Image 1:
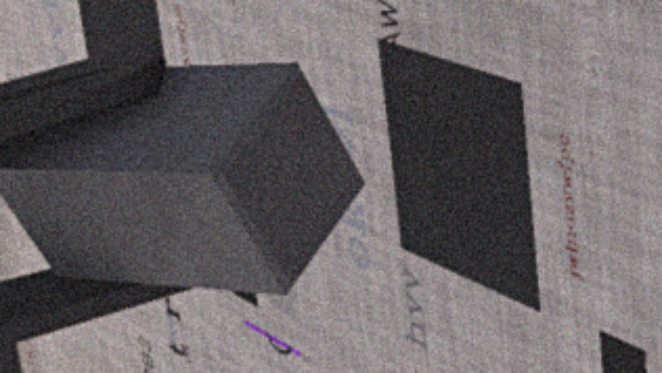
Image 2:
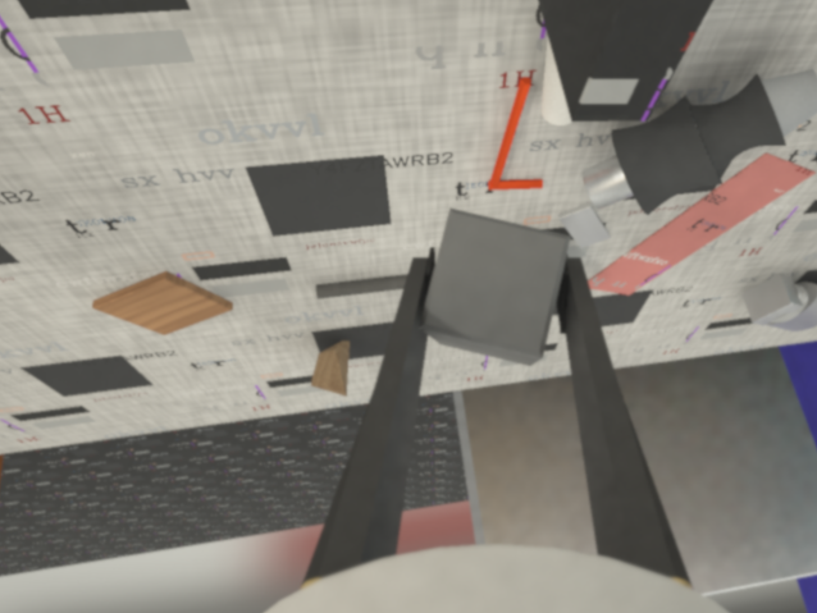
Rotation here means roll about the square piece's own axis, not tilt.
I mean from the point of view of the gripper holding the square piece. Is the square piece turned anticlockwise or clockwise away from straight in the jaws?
clockwise

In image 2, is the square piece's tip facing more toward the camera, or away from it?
away

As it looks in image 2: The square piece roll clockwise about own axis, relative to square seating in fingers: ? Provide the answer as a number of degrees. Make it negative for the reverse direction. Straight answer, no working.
14

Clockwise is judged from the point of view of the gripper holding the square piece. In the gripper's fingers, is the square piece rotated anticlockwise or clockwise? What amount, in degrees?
clockwise, 14°

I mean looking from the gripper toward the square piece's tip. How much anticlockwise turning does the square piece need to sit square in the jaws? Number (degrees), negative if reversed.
14
